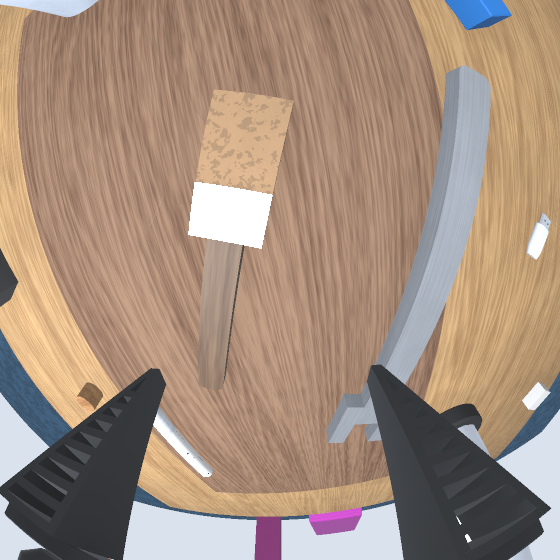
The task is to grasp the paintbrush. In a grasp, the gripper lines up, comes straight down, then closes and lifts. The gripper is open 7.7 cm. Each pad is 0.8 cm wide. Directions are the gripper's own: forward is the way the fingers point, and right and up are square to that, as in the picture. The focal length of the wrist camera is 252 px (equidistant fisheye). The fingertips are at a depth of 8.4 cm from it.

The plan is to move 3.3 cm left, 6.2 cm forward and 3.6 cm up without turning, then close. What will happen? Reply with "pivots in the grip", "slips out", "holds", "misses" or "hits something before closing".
holds

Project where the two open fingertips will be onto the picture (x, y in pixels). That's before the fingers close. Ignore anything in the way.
(140, 246) and (275, 235)

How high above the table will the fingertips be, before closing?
0.4 cm

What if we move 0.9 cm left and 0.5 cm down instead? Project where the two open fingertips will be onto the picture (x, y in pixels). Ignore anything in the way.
(147, 382) and (343, 385)

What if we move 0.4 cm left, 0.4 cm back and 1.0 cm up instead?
(140, 363) and (365, 362)

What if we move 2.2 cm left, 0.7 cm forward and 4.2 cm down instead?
(158, 418) and (306, 426)

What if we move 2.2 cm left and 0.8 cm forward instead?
(127, 360) and (308, 364)

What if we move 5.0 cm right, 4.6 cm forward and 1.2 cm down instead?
(291, 332) and (423, 321)
